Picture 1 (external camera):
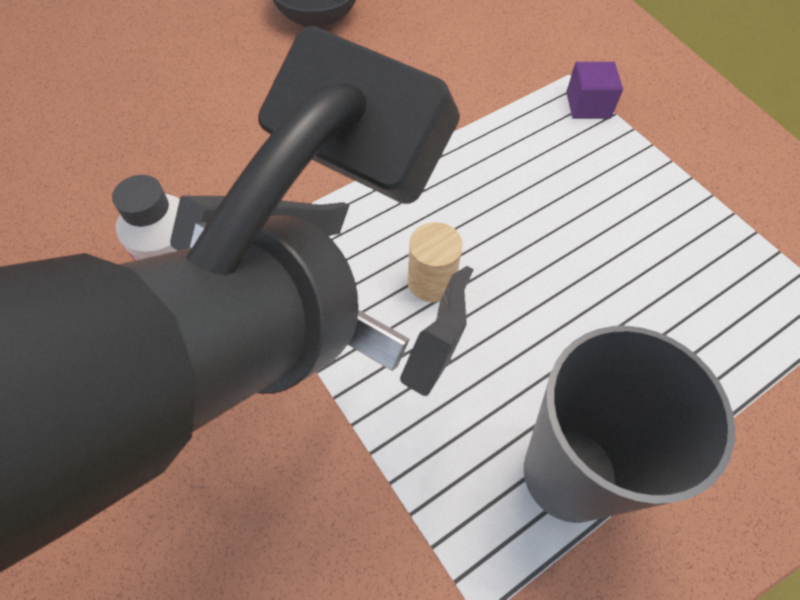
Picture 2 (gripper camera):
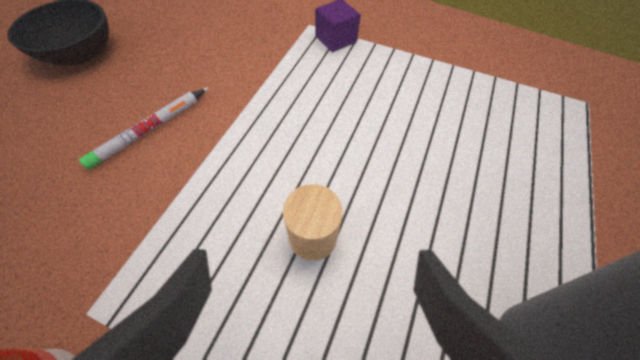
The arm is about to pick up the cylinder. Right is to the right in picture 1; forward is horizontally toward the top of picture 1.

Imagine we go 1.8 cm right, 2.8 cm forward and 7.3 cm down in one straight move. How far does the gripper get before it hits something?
All the way
